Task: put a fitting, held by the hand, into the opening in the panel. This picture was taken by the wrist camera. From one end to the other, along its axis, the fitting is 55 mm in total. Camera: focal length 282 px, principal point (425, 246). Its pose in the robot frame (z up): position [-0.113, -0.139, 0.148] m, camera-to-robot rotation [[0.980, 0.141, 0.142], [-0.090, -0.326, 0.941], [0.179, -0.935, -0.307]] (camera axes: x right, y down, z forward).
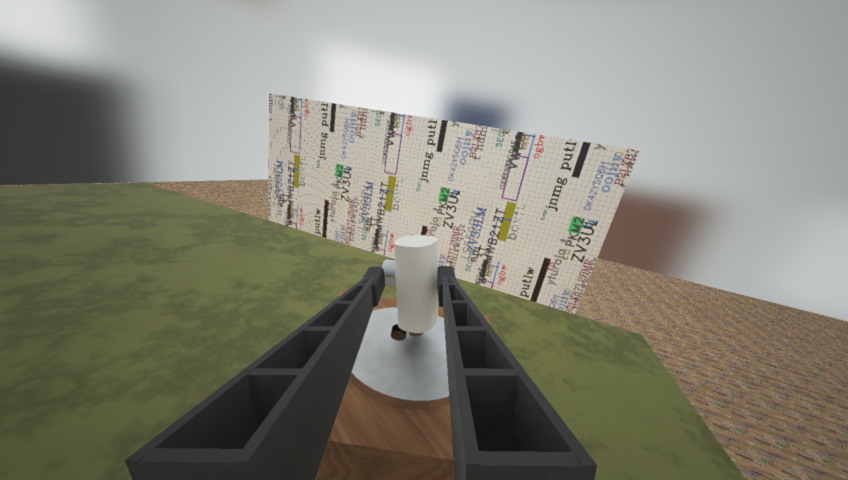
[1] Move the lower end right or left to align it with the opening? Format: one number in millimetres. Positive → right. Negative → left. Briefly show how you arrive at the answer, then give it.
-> Lower end at (418, 329), opening at (398, 332)
Gap along the axis ≈ 3.6 mm
Pushed straight in, it lands at (417, 334)
Its miss has a component of 18.6 px right
Scale that way ≈ 1.68 px/mm
Offset = 18.6 / 1.68 = 11.1 mm
Final answer: -11.1
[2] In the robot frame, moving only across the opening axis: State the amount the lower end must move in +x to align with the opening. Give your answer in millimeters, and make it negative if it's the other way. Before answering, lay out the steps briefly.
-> Move right ≈ -11.1 mm, along [0.99, -0.15, 0.00]
Move away from the camera ≈ -0.6 mm, along [0.15, 0.99, 0.00]
x: -11.1 × 0.99 + -0.6 × 0.15 = -11.1 mm
Final answer: -11.1
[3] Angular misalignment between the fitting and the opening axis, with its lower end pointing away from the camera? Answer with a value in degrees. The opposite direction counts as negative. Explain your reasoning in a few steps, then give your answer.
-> If it were straight, the fitting would be seen about 56° from end-on
It's seen about 58° from end-on
Its tail end leans 58 - 56 = 2° away from the camera, so its lower end points towards the camera
Final answer: -2
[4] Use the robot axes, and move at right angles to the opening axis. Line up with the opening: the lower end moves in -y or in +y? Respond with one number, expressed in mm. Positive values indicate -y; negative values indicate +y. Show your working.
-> Move right ≈ -11.1 mm, along [0.99, -0.15, 0.00]
Move away from the camera ≈ -0.6 mm, along [0.15, 0.99, 0.00]
y: -11.1 × -0.15 + -0.6 × 0.99 = 1.1 mm
Final answer: -1.1
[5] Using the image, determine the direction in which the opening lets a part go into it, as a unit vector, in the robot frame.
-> [0.00, 0.00, -1.00]
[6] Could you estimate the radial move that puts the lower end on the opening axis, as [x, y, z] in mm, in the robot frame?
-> [-11.1, 1.0, 0.0]
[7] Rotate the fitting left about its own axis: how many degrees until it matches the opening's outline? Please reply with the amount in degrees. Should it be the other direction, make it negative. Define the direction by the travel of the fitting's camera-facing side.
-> -20
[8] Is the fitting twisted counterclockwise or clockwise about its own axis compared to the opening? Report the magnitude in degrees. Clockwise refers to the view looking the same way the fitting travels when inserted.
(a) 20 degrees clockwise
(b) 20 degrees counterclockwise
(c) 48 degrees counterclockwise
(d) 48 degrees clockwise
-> a
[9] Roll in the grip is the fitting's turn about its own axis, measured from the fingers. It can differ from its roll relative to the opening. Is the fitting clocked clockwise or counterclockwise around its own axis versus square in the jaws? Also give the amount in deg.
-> 20 degrees clockwise
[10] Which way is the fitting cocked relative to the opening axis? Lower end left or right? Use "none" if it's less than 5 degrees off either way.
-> Right
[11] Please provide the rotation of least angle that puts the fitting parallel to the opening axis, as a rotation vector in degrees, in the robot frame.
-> [3, 11, 0]
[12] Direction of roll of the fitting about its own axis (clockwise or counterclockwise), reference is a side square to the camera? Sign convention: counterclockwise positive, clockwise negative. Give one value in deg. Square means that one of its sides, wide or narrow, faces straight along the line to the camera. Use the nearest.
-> -23
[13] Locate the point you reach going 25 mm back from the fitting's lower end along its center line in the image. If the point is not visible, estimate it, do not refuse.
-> (417, 291)
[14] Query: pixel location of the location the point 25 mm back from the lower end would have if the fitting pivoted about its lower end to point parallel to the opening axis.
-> (425, 292)
